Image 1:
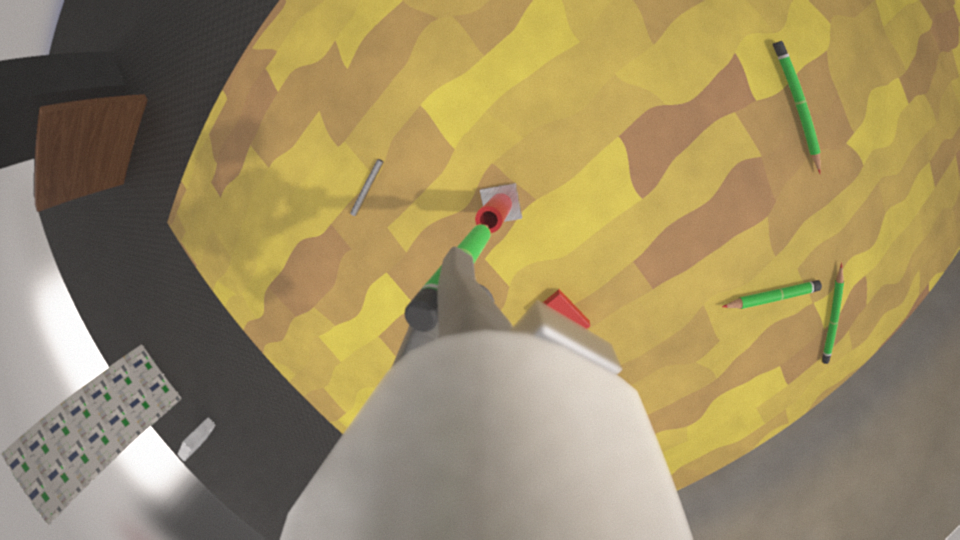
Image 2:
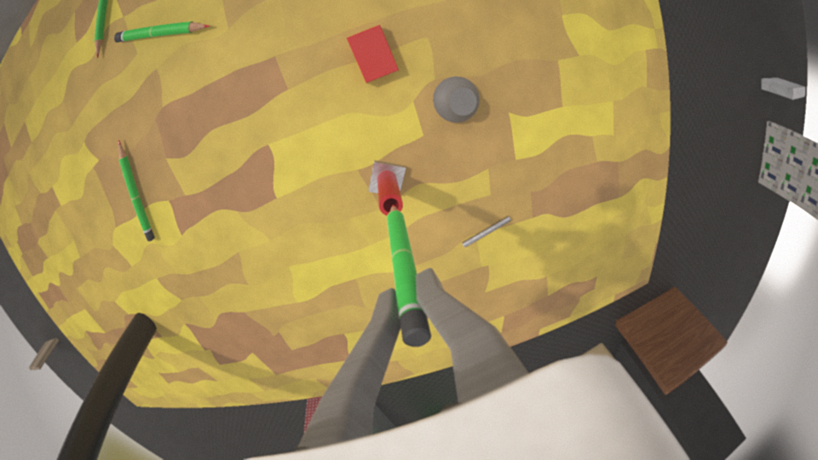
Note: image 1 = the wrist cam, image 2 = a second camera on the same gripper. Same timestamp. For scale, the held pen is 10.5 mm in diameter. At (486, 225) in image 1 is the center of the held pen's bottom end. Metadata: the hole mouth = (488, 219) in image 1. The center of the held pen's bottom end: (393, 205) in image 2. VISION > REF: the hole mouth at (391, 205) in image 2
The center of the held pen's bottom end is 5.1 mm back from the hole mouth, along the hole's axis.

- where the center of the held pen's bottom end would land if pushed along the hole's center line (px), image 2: (392, 202)
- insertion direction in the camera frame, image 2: [-0.12, -0.48, 0.87]
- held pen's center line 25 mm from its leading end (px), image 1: (478, 237)
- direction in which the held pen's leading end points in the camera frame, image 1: [0.19, -0.35, 0.92]
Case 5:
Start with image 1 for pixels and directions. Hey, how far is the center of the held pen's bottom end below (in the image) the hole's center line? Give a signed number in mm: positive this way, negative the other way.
2.5
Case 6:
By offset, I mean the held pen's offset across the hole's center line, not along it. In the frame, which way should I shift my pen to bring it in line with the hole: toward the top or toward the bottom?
top
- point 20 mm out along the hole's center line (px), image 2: (393, 218)
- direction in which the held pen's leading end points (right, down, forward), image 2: [-0.12, -0.48, 0.87]
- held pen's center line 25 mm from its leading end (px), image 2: (396, 222)
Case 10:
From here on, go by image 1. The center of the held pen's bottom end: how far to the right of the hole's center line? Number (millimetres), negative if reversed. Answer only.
-0.2
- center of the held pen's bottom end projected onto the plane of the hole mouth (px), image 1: (488, 223)
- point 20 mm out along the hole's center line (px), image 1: (482, 227)
